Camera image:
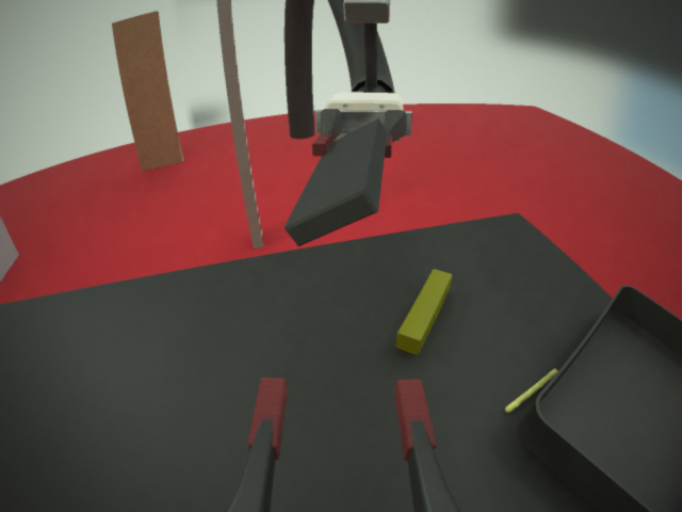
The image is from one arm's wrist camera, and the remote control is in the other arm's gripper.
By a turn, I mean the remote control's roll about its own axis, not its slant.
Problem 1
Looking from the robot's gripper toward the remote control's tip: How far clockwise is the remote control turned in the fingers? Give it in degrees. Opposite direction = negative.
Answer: 29.3
